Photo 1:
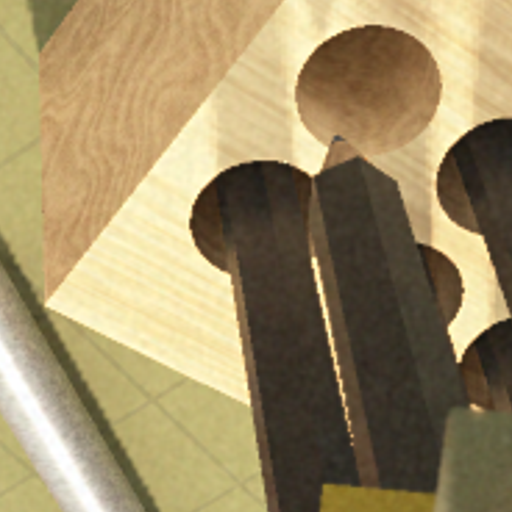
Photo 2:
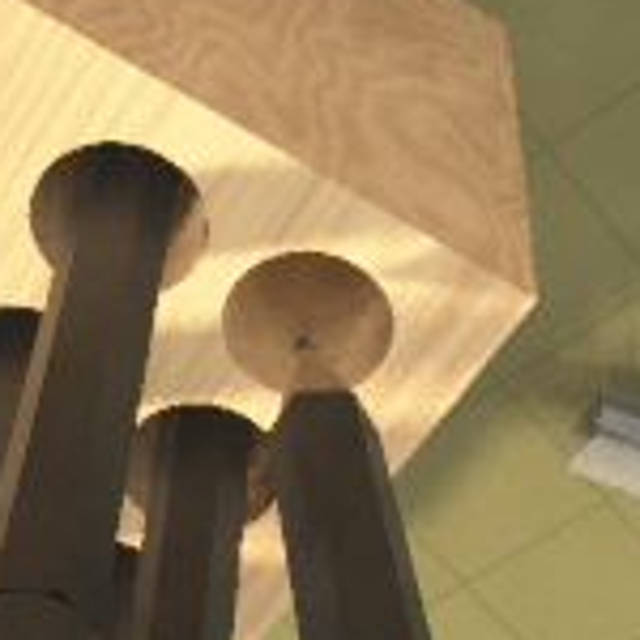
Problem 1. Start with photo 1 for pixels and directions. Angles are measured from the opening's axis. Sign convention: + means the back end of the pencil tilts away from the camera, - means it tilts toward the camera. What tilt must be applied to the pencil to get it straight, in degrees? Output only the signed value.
+8.5

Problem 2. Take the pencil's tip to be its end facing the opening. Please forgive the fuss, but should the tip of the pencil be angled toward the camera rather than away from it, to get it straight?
Yes

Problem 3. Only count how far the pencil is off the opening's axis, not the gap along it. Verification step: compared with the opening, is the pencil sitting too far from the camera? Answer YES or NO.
NO

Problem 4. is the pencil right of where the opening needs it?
no
